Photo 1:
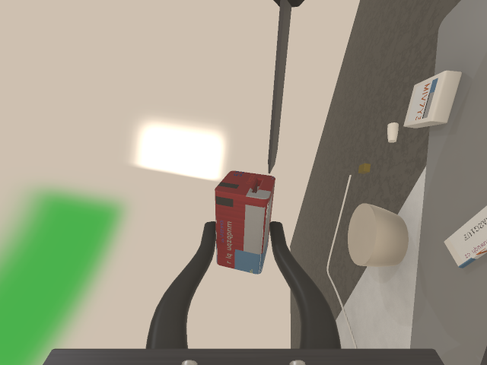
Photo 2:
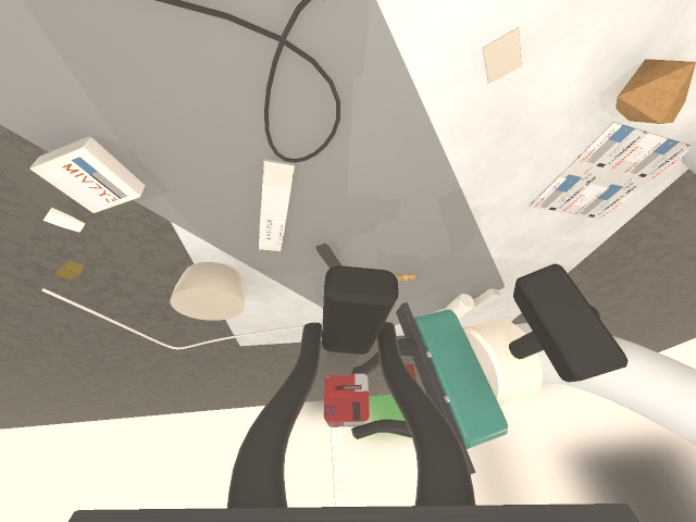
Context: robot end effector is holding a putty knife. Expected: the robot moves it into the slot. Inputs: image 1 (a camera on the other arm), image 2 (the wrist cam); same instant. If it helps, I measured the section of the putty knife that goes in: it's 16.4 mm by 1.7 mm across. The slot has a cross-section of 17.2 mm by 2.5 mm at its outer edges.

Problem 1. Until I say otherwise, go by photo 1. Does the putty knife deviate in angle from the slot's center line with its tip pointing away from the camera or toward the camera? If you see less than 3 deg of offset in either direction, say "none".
Away
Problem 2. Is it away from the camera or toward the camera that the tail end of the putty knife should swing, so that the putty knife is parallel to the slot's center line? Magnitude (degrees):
Away, 4 deg
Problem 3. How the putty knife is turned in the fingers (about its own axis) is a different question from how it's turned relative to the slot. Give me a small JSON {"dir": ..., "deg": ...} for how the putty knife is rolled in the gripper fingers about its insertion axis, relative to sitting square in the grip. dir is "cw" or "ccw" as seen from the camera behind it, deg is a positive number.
{"dir": "cw", "deg": 4}
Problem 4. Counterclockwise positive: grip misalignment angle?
-4°
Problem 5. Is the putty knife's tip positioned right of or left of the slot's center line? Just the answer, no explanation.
Right
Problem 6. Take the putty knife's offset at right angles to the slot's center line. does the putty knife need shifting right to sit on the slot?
no
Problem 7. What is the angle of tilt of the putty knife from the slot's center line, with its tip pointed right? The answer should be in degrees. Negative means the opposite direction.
1
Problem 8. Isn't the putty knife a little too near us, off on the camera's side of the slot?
No
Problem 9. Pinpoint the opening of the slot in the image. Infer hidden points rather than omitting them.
x=257, y=184
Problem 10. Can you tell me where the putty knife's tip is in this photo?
x=271, y=168
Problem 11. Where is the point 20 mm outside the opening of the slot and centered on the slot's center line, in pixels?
x=259, y=150
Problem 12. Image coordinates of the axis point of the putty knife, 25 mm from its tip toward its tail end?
x=275, y=123
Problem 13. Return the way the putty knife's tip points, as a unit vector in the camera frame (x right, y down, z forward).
[-0.01, 0.86, 0.50]
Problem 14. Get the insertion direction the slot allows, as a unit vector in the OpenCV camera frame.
[-0.04, 0.90, 0.44]
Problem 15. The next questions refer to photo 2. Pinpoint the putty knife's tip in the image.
x=337, y=374
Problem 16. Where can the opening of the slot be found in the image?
x=347, y=386
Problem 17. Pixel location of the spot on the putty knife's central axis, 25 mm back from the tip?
x=340, y=365
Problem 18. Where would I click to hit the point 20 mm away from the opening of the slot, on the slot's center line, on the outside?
x=347, y=381
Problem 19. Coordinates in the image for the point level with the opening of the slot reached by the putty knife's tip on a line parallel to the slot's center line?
x=337, y=377
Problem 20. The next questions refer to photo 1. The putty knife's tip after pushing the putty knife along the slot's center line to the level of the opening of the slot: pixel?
x=270, y=181
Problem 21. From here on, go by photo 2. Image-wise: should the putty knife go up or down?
Down
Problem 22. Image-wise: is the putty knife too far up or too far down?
Too far up
